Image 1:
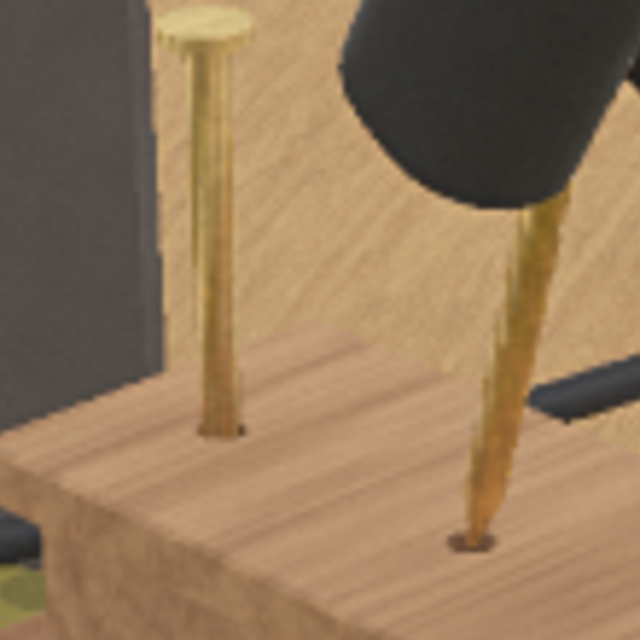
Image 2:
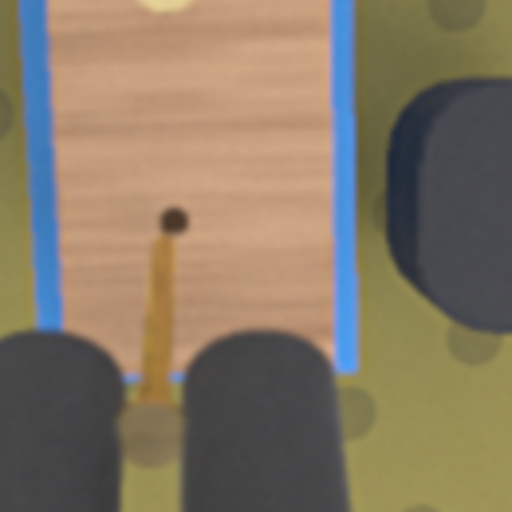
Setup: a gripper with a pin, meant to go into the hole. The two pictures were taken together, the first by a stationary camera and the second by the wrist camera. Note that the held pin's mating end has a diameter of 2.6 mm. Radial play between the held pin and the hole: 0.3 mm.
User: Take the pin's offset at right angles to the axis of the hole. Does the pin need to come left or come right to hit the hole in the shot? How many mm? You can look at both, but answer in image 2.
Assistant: Right, 1 mm

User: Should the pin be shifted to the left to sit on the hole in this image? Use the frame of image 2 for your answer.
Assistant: No

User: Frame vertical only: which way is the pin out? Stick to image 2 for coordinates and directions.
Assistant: Toward the bottom

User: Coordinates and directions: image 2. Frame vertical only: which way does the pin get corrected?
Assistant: Toward the top

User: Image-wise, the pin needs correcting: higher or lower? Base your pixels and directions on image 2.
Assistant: Higher

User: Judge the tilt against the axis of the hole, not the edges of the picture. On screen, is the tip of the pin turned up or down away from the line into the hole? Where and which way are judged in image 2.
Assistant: up

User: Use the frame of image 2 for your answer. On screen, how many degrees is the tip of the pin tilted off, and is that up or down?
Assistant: 16°, up

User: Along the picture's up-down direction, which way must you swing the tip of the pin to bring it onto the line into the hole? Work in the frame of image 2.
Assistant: Downward
